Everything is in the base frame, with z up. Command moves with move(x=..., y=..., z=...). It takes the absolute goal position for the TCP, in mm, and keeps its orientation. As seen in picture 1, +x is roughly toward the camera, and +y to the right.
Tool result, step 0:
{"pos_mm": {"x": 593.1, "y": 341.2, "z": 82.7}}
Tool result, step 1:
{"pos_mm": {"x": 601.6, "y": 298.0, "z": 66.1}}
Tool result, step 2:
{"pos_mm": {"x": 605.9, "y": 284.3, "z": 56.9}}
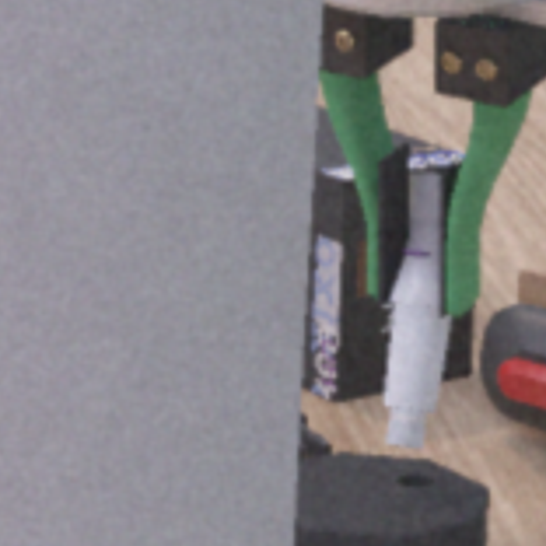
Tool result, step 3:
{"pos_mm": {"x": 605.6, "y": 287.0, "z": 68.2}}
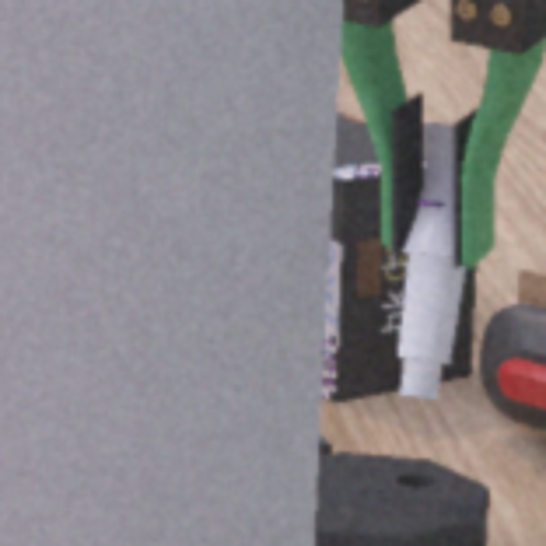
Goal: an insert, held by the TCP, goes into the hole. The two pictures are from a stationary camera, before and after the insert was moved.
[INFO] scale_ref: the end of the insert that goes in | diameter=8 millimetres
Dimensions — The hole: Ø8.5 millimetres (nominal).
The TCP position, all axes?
{"x": 605.6, "y": 287.0, "z": 68.2}
